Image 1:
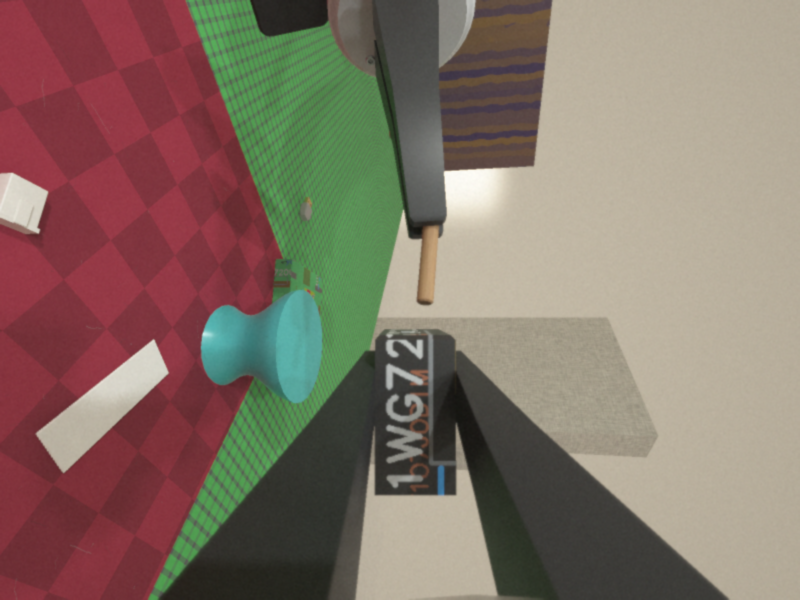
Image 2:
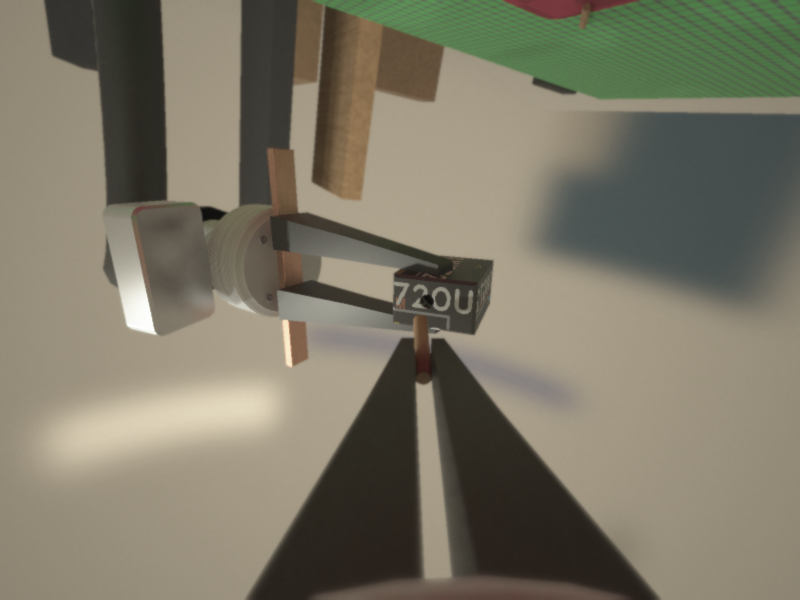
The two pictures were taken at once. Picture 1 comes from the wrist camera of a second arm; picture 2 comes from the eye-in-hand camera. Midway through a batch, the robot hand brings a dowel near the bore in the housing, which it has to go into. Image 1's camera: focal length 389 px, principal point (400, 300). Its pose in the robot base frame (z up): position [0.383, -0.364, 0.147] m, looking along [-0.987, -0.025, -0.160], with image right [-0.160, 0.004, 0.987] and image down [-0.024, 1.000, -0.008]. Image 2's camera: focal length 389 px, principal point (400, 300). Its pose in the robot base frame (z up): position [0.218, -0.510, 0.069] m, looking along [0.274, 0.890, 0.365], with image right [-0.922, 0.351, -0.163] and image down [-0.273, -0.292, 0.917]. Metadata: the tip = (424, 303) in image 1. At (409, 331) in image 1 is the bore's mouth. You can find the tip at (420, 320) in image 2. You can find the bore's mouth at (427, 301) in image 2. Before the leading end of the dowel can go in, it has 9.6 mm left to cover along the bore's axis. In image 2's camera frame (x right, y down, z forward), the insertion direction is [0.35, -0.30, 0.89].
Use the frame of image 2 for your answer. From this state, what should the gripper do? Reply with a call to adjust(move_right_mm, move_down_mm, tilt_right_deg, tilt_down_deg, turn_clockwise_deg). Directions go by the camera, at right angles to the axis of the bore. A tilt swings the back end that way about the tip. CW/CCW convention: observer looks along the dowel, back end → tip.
adjust(-0.1, -5.2, -19, -6, 0)
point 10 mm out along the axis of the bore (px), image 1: (409, 302)
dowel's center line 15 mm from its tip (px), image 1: (428, 263)
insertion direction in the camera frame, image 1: [0.00, 1.00, -0.02]
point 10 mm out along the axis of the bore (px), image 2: (420, 308)
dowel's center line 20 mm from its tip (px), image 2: (421, 344)
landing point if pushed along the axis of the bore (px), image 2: (427, 312)
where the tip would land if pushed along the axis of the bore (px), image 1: (424, 331)
